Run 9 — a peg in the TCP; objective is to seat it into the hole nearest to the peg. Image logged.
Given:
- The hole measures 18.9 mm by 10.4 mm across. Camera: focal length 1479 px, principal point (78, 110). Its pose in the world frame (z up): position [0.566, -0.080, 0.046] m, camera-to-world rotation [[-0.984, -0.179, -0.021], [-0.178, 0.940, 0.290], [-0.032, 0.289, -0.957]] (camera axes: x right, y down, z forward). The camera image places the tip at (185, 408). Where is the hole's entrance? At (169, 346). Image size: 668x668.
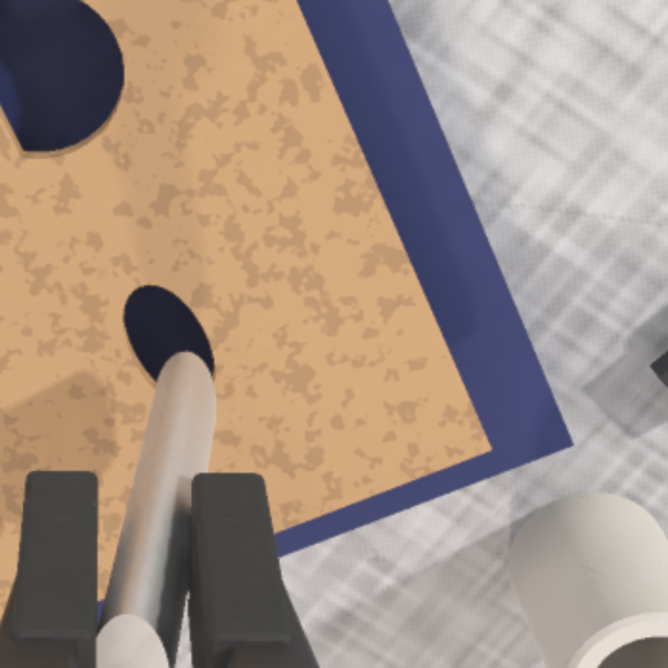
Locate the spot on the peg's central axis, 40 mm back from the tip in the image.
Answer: (142, 618)

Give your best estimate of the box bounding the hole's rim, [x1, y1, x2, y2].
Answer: [122, 284, 215, 406]

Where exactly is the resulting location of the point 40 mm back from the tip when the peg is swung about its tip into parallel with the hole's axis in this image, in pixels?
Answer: (199, 597)

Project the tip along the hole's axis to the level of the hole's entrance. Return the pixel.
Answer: (182, 374)

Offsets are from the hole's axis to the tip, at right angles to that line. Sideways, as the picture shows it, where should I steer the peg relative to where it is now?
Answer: Further left

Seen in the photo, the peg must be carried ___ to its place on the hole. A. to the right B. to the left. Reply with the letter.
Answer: B

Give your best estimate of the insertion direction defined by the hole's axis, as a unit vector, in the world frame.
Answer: [0.00, 0.00, -1.00]

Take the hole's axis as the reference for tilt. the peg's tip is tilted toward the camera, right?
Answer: yes

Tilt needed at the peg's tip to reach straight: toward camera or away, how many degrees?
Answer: Away, 3.6°

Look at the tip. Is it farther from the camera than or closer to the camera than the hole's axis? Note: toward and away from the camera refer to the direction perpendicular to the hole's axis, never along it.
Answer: farther

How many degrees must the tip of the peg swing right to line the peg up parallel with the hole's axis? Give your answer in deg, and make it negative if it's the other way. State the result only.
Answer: -8.6

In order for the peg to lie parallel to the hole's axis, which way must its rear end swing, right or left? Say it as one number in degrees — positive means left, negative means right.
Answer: -8.6

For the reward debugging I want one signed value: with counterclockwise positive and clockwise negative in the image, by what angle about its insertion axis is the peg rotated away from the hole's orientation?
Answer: -25.3°

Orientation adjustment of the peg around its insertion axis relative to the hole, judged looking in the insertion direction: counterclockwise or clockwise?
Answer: counterclockwise

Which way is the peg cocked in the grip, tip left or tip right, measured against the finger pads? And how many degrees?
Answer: right, 9.0°

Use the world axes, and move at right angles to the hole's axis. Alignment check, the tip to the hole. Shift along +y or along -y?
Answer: -y

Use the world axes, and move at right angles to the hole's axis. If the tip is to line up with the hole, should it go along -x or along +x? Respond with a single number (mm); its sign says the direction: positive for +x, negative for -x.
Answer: 2.6

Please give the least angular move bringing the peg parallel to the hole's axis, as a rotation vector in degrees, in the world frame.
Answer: [6, -7, 0]

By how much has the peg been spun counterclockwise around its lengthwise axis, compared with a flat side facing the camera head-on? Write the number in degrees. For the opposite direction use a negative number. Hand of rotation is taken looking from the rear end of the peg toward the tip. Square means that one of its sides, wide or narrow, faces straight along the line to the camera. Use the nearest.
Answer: 8.6
